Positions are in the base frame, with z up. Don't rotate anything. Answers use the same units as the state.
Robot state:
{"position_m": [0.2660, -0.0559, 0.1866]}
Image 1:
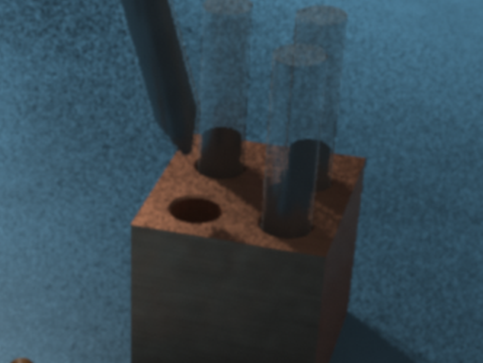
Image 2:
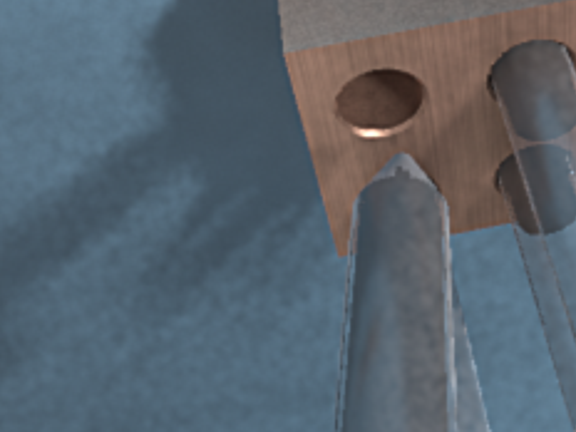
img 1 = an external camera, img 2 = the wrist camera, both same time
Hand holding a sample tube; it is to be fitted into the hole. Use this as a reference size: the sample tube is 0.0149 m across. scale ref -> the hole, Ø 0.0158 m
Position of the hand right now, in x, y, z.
[0.2660, -0.0559, 0.1866]
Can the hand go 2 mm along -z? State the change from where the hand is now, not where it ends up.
[0.0000, 0.0000, -0.0020]
